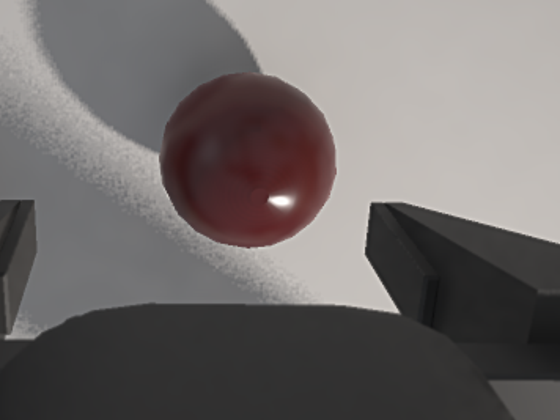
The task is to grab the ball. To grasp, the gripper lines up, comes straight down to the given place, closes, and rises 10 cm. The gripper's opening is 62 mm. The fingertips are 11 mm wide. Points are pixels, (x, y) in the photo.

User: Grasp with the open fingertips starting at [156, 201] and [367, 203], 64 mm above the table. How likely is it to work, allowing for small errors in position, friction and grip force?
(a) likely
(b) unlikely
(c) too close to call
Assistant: b
